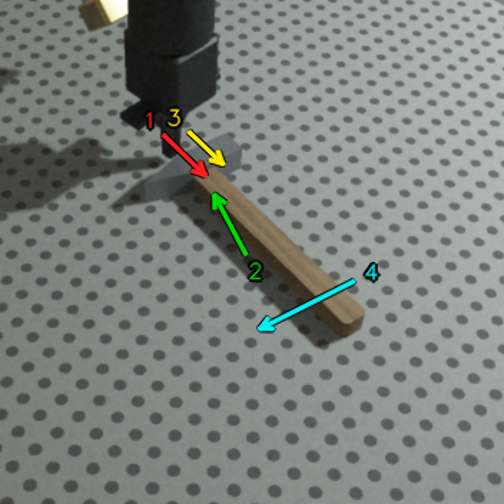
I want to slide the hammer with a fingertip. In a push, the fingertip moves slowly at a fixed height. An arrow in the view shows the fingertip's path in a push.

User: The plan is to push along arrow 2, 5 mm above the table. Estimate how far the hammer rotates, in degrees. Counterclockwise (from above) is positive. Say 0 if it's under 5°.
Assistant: 21
